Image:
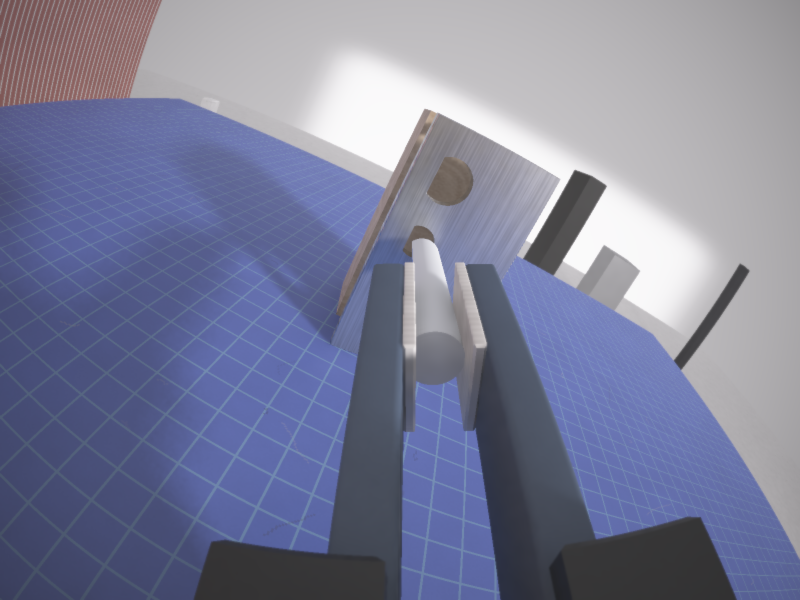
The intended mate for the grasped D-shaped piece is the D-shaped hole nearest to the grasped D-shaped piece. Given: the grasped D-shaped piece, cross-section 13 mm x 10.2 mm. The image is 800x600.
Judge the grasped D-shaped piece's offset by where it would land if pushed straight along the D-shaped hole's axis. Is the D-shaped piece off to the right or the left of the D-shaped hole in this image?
The right
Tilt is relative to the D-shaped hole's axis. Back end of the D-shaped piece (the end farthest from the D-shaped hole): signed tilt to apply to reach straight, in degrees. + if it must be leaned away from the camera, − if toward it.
6.1°
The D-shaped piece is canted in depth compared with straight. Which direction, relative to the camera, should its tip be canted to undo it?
Toward the camera
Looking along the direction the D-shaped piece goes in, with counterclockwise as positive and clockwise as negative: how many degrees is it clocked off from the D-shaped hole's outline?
25.4°
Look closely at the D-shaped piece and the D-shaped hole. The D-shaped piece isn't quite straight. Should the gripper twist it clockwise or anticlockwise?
clockwise
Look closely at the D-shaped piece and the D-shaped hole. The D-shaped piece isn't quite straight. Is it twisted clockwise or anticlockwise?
anticlockwise
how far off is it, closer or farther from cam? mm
farther, 4.4 mm
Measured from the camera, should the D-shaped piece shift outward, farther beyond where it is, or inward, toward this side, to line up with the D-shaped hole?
Inward
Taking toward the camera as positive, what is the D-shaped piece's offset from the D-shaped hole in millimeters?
-4.4 mm
